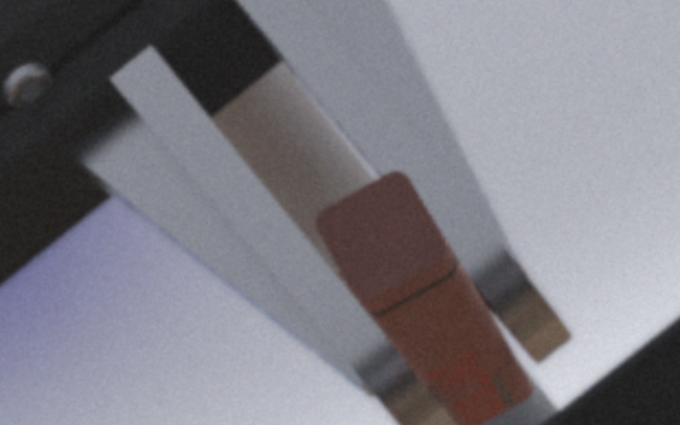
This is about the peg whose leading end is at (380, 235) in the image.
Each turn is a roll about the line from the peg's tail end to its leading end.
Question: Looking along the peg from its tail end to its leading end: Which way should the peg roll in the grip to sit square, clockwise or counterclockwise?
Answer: clockwise

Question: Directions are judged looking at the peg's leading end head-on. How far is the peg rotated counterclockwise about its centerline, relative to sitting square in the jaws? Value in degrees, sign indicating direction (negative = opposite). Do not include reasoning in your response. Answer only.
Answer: -10
